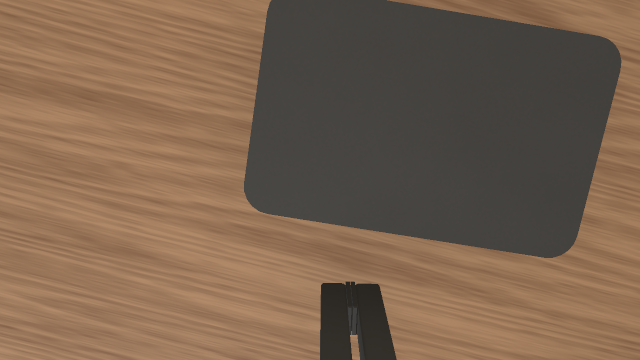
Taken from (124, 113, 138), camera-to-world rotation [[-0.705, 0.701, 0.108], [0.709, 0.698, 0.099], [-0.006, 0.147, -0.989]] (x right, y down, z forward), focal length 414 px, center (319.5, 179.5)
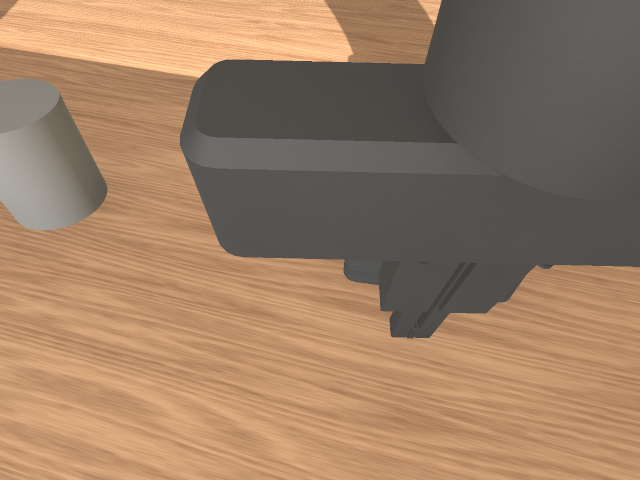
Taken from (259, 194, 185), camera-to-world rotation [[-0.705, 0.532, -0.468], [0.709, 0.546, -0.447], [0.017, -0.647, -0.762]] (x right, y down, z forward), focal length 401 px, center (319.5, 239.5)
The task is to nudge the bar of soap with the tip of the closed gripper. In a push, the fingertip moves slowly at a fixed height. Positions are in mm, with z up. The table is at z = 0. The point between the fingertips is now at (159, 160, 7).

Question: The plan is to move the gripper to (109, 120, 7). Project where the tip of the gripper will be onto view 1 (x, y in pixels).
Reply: (374, 98)

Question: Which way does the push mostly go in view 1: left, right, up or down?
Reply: up

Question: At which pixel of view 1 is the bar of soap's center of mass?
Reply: (416, 127)

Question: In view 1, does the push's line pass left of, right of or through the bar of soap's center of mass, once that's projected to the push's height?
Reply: Left of it

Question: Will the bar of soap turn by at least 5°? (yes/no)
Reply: yes
